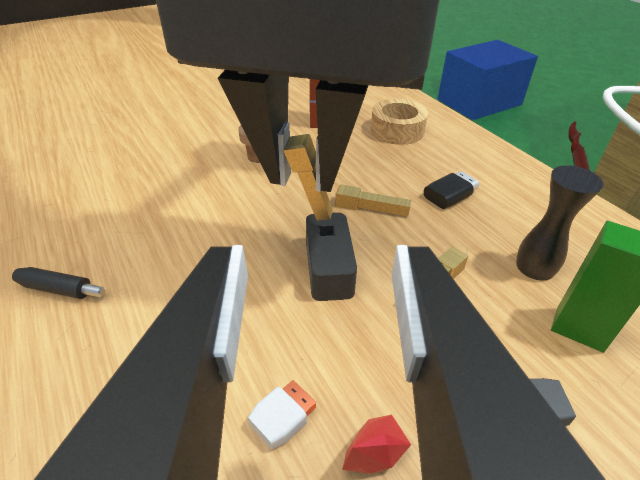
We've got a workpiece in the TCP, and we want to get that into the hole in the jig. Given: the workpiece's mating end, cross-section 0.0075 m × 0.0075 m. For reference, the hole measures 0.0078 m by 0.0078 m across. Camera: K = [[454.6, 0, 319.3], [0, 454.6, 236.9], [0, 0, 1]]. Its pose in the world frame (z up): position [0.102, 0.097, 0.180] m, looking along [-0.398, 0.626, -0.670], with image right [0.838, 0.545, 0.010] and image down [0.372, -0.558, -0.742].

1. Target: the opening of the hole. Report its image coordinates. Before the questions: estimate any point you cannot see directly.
(326, 230)

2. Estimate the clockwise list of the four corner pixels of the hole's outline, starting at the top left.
(319, 226), (333, 225), (334, 234), (320, 235)

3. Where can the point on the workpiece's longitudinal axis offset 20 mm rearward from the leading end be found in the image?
(313, 185)

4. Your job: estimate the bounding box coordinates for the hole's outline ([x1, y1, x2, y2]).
[319, 225, 334, 235]

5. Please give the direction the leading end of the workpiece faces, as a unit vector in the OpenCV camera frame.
[0.29, 0.69, 0.66]

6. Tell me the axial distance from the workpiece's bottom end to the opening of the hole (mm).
9.9 mm

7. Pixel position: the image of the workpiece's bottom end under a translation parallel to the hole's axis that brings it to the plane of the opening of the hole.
(324, 229)

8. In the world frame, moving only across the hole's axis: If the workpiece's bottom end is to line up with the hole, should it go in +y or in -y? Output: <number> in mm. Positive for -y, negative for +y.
0.2

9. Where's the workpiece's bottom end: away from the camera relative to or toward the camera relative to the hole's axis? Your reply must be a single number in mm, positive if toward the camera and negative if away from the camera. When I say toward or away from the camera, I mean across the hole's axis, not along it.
-1.0

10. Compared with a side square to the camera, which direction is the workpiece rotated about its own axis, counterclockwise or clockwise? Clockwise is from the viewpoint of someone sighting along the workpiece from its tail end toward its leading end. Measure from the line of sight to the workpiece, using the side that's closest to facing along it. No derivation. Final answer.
clockwise

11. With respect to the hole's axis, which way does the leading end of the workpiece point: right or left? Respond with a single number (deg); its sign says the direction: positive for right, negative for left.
17

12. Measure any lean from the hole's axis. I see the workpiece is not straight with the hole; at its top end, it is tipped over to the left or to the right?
It is tipped to the left.

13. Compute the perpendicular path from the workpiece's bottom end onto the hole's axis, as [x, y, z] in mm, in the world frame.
[1.6, -0.2, 0.0]

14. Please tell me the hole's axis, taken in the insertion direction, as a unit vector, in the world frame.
[0.00, 0.00, -1.00]

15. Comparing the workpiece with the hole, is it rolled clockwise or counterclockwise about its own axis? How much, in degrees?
clockwise, 18°

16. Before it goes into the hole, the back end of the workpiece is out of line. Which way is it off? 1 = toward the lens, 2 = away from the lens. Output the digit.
1

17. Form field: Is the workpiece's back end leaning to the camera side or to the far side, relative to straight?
The back end leans 2° to the camera side.
